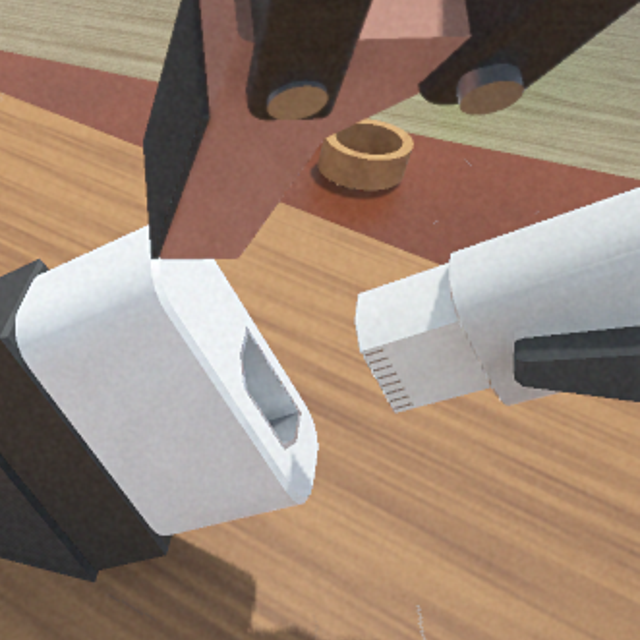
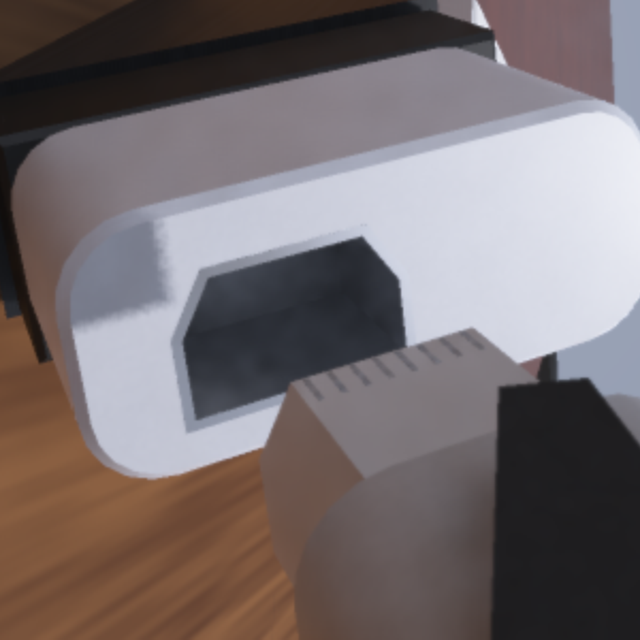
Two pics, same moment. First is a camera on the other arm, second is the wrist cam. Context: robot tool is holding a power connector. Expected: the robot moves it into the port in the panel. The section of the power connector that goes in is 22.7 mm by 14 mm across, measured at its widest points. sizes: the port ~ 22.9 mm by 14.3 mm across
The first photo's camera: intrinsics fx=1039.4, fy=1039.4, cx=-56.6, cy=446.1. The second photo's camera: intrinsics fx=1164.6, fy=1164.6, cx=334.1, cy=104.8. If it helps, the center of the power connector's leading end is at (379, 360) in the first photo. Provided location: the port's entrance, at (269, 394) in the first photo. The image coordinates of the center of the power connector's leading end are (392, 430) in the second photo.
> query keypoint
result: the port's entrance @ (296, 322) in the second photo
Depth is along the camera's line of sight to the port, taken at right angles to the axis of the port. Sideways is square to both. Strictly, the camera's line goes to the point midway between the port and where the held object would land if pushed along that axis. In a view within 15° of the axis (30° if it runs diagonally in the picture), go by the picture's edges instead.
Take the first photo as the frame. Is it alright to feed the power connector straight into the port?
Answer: Yes. It's lined up and straight, so push it straight in.
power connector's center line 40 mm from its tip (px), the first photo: (617, 288)
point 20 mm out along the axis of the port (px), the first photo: (365, 364)
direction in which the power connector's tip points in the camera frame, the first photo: [-0.74, 0.25, 0.63]
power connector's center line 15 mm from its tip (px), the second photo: (480, 530)
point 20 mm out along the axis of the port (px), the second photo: (378, 414)
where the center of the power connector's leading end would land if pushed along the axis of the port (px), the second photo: (295, 322)
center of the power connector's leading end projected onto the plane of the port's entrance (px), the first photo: (269, 394)
